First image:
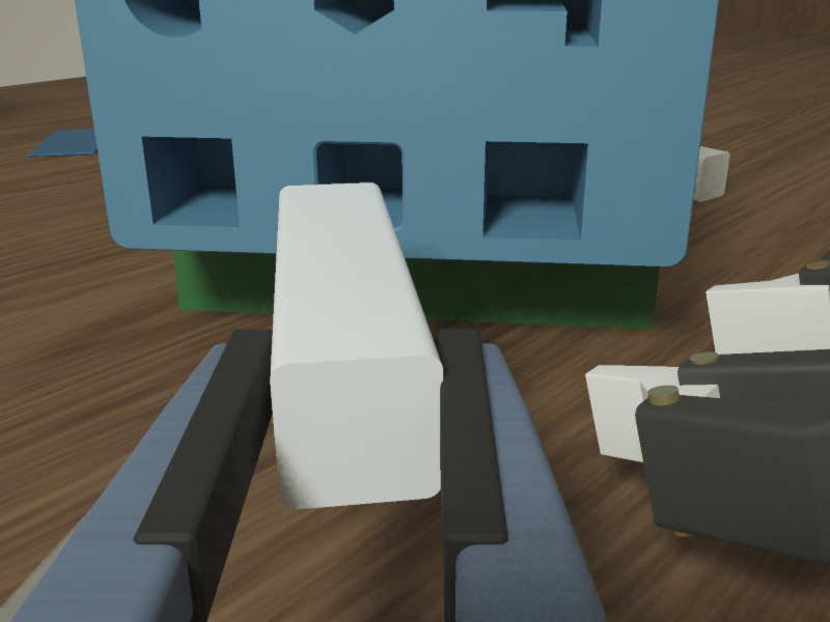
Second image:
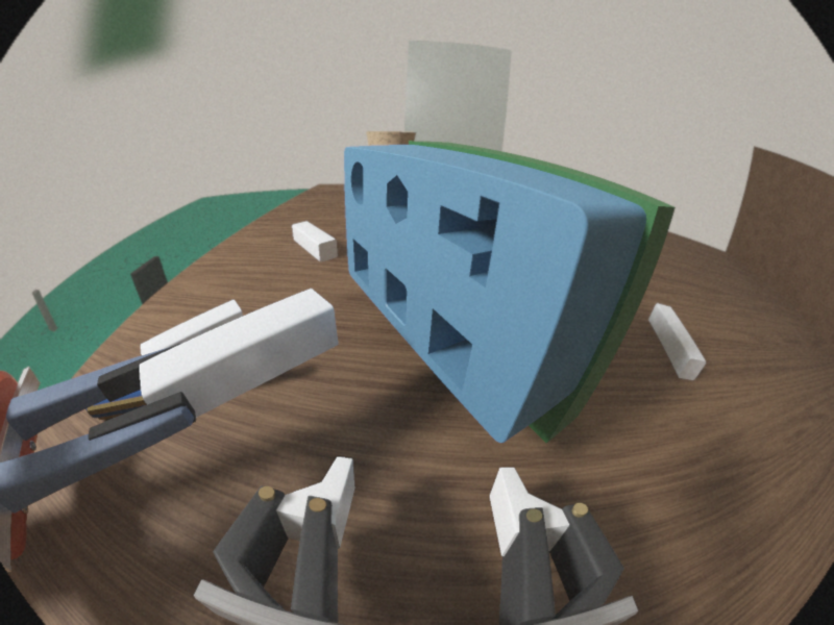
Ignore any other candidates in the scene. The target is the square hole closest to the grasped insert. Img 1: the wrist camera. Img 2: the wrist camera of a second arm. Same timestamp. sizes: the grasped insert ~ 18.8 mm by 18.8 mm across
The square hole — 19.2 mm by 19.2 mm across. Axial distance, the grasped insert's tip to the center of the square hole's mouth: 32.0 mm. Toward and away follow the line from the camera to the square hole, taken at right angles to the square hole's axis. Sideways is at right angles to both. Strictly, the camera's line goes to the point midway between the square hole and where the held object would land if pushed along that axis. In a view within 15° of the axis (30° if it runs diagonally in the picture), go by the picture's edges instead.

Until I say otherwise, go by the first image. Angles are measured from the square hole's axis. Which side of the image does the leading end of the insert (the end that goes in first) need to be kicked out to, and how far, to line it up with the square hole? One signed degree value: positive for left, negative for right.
-11°
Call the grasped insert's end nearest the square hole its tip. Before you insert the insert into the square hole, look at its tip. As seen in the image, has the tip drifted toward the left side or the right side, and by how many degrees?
The left side, 11 degrees
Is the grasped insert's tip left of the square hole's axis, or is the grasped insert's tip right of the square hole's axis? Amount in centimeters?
0.01 cm right
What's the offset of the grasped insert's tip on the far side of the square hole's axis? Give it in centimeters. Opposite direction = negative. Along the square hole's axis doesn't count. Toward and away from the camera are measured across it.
-0.01
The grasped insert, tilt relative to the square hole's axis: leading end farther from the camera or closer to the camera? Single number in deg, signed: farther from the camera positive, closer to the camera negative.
8
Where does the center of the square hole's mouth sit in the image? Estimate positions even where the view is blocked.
(359,187)
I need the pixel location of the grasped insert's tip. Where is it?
(332,232)
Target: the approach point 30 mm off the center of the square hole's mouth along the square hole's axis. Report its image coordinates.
(333,229)
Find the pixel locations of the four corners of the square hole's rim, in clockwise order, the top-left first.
(315,143), (401,145), (402,229), (319,226)
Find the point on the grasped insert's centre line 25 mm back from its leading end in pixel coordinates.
(338,279)
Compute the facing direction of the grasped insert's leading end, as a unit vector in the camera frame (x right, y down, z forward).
[-0.14, -0.39, 0.91]
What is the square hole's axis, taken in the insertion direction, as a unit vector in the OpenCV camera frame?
[0.10, -0.40, 0.91]
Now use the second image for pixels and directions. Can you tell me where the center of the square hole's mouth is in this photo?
(394,296)
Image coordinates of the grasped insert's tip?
(323,316)
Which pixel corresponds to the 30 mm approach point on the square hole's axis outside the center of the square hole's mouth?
(328,315)
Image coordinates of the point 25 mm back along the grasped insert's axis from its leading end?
(267,342)
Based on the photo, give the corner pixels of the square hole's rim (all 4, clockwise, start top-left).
(384,268), (406,287), (405,326), (385,304)
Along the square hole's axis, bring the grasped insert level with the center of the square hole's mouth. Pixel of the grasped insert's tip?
(394,296)
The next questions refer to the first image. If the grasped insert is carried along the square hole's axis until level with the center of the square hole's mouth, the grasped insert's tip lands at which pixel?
(360,187)
